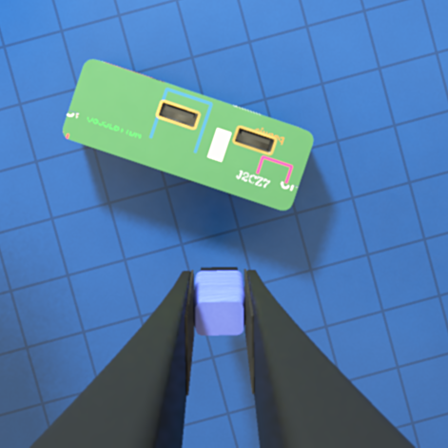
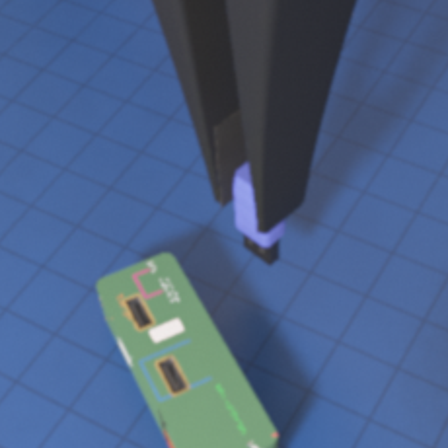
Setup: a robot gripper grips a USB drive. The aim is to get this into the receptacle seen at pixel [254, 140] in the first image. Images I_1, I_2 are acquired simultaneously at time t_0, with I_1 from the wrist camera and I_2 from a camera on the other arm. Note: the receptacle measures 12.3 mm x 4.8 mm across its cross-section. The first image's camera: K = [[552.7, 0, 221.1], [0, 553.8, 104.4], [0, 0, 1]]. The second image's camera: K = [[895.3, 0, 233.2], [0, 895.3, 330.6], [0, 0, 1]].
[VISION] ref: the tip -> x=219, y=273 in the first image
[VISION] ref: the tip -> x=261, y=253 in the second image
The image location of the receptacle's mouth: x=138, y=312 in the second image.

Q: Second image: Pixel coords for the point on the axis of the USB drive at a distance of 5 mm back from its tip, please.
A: x=261, y=243
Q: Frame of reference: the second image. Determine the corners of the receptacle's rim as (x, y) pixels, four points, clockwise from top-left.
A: x=124, y=301, x=138, y=295, x=153, y=323, x=139, y=329
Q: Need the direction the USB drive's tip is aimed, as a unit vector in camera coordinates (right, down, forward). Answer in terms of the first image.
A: [-0.01, -0.02, 1.00]
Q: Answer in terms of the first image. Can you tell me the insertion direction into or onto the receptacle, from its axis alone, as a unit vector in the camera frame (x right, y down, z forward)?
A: [-0.01, -0.02, 1.00]
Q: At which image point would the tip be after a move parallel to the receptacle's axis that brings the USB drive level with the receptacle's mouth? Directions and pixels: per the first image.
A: x=219, y=273
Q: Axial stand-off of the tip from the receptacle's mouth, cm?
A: 0.01 cm
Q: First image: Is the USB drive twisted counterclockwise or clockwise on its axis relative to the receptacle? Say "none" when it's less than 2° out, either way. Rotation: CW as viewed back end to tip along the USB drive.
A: counterclockwise
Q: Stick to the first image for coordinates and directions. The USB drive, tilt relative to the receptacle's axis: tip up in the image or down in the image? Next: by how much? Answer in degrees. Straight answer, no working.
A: 0°
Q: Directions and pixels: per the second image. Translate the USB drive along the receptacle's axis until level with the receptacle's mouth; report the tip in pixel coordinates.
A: x=261, y=253
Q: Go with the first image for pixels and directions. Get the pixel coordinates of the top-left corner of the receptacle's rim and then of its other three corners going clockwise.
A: x=239, y=127, x=275, y=139, x=270, y=153, x=234, y=141
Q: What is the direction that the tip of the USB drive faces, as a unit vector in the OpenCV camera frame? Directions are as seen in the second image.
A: [0.05, 0.56, 0.83]
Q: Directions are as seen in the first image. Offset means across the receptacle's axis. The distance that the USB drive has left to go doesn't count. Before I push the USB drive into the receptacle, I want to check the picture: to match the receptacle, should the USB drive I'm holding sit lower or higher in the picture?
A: higher
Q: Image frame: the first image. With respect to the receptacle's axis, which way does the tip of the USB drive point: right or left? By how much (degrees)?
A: 0°
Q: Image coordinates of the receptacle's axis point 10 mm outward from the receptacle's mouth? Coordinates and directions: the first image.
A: x=256, y=143
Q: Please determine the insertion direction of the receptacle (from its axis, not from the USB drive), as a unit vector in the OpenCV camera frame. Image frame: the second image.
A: [0.05, 0.56, 0.83]
